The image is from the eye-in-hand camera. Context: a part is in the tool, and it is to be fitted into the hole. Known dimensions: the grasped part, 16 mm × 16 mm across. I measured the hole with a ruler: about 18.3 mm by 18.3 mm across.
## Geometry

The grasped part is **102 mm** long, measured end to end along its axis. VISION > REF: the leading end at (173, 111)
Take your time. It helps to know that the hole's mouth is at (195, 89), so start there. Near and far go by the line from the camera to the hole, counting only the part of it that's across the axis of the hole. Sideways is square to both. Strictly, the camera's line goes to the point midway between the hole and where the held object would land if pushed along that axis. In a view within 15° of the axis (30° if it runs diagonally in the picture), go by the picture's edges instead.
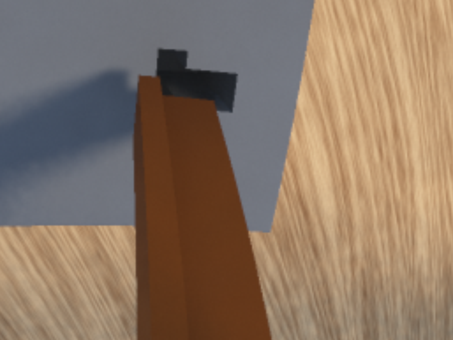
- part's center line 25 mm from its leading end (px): (182, 169)
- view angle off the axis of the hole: 20°
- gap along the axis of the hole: 8.9 mm
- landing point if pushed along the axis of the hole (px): (166, 100)
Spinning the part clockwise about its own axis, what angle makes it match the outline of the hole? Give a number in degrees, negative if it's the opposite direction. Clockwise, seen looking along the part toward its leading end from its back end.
0
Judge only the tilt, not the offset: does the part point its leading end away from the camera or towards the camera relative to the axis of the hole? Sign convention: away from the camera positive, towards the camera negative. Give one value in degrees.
-3
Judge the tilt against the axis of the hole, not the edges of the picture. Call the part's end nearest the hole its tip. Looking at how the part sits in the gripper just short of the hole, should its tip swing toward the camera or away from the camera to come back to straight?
Its tip should swing 3° away from the camera.
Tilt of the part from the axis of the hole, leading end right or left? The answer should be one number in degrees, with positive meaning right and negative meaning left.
10
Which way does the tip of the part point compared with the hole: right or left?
Right
